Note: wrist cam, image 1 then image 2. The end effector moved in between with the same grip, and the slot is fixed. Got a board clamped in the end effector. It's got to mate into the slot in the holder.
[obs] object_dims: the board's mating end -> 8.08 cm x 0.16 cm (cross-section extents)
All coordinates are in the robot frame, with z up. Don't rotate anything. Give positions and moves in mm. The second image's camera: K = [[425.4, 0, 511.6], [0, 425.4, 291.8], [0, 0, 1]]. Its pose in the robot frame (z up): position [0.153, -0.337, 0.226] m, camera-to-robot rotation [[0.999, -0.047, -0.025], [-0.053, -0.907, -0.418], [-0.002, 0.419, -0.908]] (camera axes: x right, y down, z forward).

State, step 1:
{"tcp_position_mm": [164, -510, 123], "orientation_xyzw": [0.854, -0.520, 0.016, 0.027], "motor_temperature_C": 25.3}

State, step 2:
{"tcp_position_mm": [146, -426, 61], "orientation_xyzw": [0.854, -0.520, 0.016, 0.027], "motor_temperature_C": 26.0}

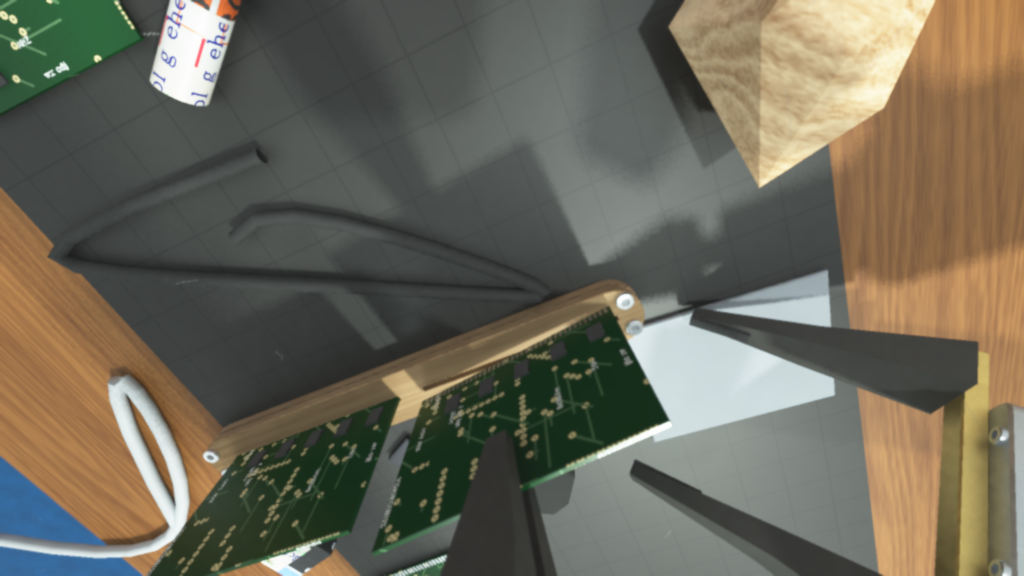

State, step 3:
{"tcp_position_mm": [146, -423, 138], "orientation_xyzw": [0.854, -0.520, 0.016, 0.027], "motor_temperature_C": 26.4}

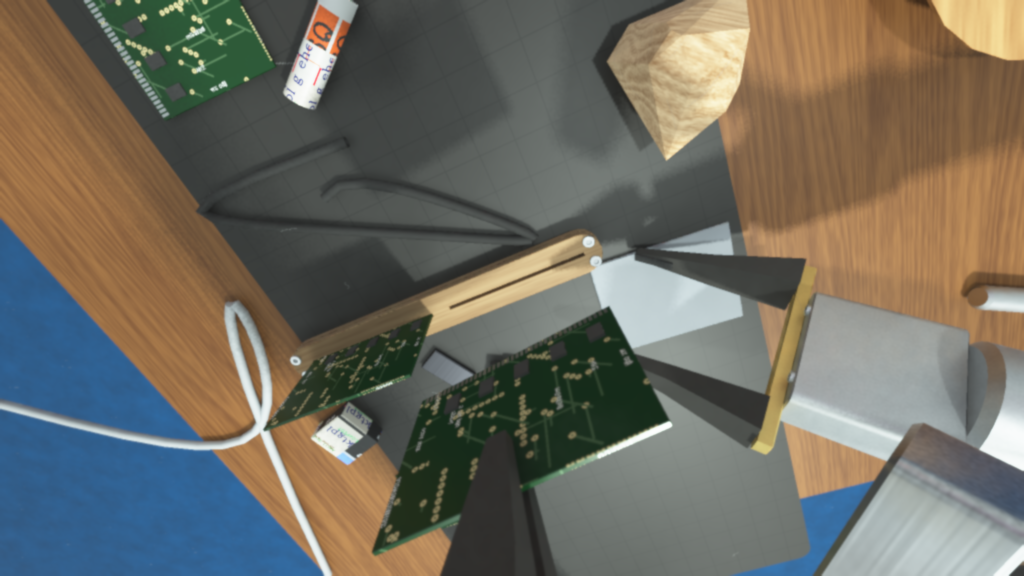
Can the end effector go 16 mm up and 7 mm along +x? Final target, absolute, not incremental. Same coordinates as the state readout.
[153, -423, 154]
